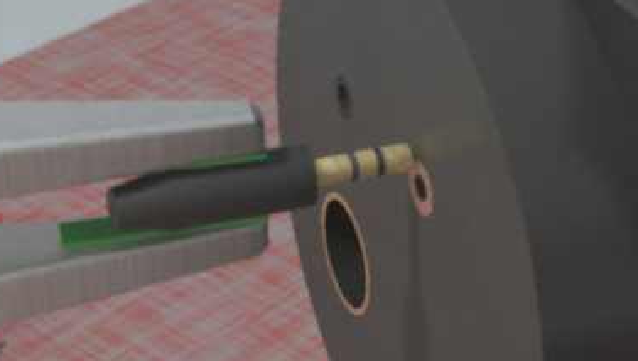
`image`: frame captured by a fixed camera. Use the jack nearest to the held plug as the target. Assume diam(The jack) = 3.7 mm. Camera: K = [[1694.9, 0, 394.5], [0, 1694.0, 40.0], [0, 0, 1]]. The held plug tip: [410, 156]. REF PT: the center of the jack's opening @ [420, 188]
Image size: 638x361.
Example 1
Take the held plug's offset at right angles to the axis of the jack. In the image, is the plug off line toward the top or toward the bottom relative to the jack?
Toward the top

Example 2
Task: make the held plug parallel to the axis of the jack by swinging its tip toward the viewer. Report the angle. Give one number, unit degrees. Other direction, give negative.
1

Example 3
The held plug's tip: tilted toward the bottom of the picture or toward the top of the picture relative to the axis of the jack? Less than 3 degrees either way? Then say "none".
none

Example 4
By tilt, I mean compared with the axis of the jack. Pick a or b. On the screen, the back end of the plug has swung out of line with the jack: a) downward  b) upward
b
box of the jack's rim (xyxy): [414, 173, 427, 202]
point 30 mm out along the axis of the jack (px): [192, 240]
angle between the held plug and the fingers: 9 degrees
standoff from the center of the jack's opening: 0.2 mm
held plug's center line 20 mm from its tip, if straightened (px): [261, 189]
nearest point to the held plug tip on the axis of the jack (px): [419, 188]
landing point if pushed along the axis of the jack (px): [412, 156]
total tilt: 2 degrees
